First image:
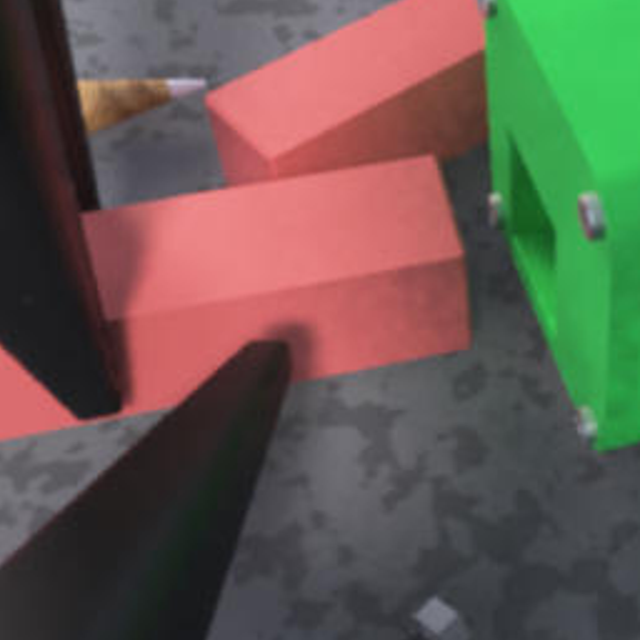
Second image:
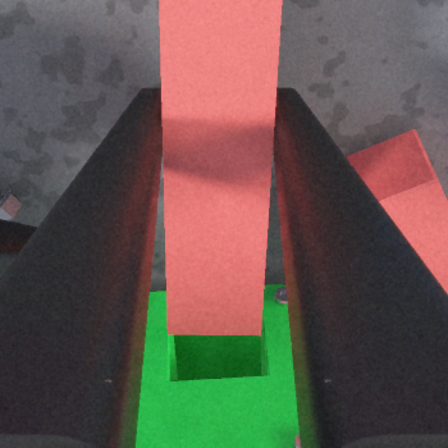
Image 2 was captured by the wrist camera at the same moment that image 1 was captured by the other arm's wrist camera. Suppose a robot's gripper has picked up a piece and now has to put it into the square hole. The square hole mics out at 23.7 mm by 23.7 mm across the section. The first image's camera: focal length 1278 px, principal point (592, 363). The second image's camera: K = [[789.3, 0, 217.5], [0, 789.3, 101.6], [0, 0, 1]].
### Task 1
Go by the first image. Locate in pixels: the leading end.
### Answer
(456, 251)
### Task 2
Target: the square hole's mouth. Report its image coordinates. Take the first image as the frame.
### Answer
(532, 234)
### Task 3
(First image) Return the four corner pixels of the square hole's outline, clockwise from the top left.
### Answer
(508, 129), (554, 231), (554, 336), (512, 236)
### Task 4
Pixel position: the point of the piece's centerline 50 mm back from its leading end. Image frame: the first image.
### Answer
(128, 311)
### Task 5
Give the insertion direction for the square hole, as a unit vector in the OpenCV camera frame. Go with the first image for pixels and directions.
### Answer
[0.95, -0.24, 0.22]
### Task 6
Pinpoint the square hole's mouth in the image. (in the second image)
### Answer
(216, 338)
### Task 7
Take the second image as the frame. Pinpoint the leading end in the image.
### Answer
(214, 302)
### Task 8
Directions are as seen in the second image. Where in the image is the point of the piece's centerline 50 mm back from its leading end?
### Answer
(217, 132)
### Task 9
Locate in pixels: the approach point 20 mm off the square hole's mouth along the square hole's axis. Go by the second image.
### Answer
(213, 280)
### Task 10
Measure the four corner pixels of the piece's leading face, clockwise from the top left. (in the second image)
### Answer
(174, 273), (254, 274), (257, 335), (170, 334)
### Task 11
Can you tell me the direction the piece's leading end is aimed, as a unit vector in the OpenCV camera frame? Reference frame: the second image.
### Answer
[-0.02, 0.85, 0.52]
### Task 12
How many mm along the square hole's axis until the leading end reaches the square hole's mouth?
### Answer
12.4 mm
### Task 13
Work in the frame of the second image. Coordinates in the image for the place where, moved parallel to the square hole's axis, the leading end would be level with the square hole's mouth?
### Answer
(216, 338)
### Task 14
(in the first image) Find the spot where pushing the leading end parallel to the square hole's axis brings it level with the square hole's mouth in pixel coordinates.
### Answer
(531, 234)
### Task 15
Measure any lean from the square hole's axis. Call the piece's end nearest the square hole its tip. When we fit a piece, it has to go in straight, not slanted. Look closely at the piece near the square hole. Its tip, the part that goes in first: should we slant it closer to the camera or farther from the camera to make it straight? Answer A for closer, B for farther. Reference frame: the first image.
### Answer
B
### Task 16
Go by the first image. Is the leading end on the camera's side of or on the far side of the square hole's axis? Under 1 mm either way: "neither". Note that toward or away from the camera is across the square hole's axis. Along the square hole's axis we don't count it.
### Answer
neither
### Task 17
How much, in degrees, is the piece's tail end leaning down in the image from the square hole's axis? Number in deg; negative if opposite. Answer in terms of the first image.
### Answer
-2.3
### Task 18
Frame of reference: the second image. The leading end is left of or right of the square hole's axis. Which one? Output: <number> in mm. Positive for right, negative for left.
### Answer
0.0
